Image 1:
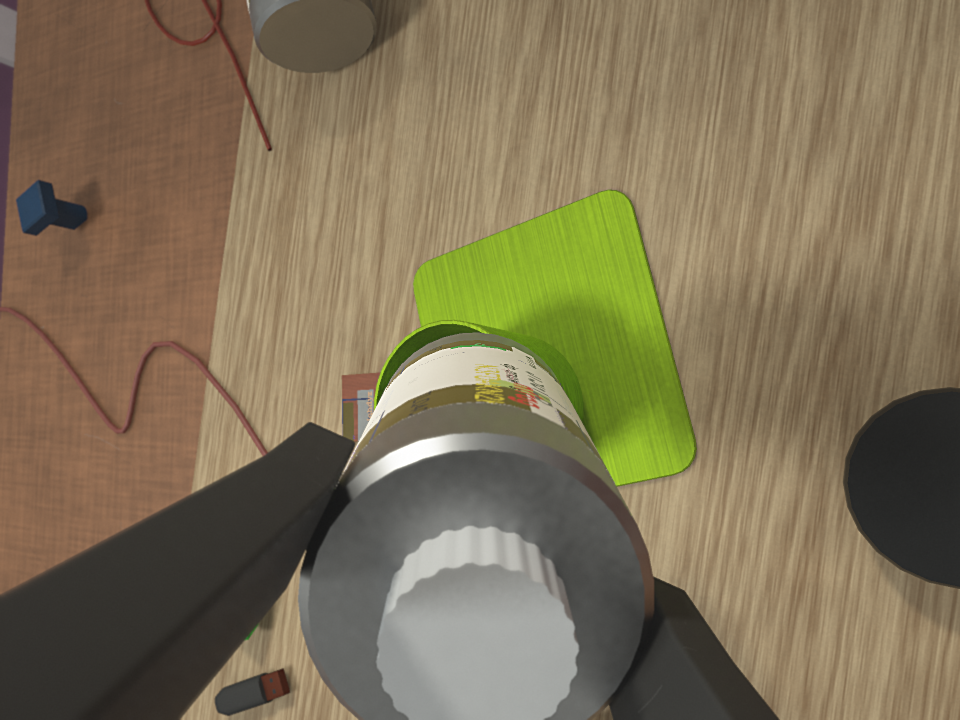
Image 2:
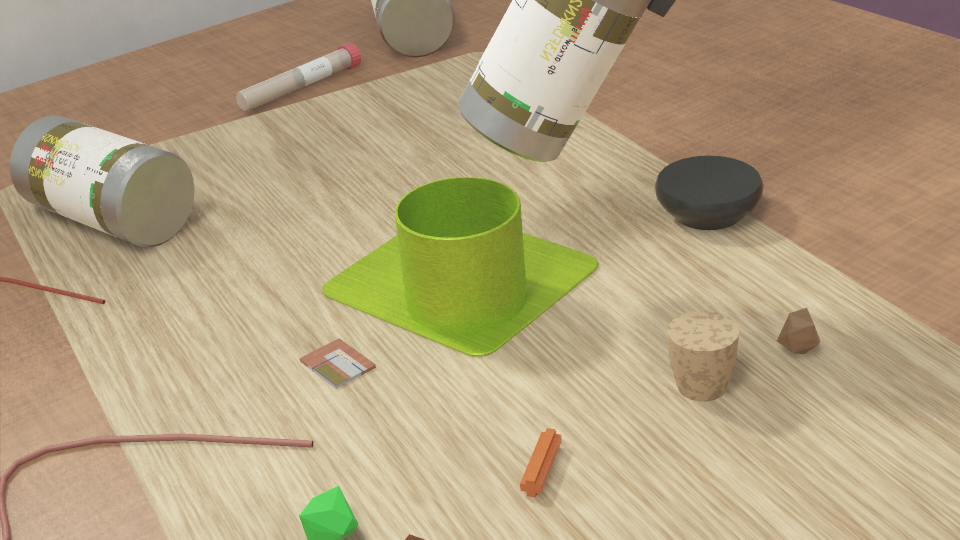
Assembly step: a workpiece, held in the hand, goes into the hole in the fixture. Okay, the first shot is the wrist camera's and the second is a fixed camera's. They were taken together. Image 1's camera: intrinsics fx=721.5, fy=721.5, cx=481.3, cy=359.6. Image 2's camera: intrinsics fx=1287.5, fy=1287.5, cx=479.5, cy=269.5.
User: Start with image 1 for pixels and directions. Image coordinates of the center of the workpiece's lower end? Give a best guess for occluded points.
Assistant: (474, 426)
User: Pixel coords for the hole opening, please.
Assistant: (445, 407)
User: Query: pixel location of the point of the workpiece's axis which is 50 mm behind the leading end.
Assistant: (475, 487)
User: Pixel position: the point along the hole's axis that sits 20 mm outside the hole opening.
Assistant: (413, 407)
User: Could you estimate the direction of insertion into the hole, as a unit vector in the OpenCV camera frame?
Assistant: [0.47, 0.06, 0.88]
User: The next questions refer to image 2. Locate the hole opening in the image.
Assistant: (457, 206)
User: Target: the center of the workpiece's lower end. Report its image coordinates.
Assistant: (506, 131)
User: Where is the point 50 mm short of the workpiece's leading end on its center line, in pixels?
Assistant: (556, 44)
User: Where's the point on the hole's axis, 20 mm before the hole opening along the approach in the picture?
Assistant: (453, 171)
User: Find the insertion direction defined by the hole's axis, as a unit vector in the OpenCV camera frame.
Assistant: [0.08, 0.84, 0.53]
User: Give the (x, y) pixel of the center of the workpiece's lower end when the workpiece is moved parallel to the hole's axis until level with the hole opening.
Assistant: (510, 189)
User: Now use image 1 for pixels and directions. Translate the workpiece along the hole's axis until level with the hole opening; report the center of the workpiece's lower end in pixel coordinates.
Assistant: (521, 424)
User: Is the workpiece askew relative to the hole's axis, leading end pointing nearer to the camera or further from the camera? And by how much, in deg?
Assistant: further, 29°
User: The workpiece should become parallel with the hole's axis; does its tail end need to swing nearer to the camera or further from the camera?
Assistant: further
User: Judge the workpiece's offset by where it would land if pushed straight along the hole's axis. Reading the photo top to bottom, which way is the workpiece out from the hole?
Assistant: Toward the bottom
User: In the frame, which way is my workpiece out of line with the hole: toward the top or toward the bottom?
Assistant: bottom
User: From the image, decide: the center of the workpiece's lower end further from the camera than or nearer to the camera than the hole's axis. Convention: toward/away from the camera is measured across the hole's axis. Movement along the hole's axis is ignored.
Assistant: nearer
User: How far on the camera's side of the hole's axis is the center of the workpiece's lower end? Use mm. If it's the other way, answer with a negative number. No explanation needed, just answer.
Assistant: 29.9
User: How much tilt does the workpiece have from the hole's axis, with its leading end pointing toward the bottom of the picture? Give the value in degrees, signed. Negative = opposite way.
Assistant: -15
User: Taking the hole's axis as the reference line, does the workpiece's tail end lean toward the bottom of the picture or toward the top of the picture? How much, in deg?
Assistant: down, 15°
